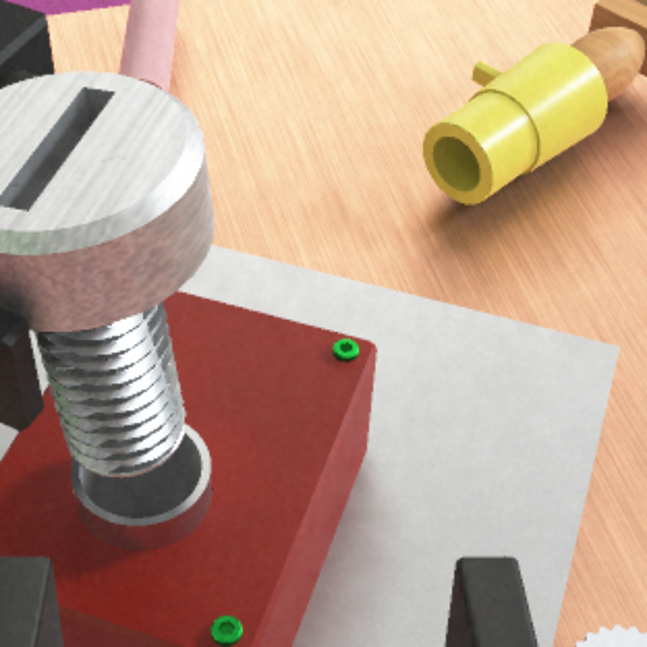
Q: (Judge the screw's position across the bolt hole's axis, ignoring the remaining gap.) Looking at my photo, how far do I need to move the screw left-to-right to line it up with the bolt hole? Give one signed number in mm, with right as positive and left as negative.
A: +1.6 mm
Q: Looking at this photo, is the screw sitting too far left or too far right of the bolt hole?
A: It's sitting too far left.
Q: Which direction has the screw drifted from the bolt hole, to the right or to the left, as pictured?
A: It has drifted to the left.
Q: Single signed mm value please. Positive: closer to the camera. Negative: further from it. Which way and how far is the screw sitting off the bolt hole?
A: 2.0
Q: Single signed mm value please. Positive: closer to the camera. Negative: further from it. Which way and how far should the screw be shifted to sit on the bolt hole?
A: -2.0
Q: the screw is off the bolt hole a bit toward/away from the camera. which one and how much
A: toward, 2.0 mm
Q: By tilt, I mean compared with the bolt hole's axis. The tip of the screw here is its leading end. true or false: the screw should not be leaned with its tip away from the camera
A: false
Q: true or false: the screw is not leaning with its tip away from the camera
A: true
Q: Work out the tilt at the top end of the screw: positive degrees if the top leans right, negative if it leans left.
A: -4°
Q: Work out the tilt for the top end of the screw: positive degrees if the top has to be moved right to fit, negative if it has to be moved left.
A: +4°
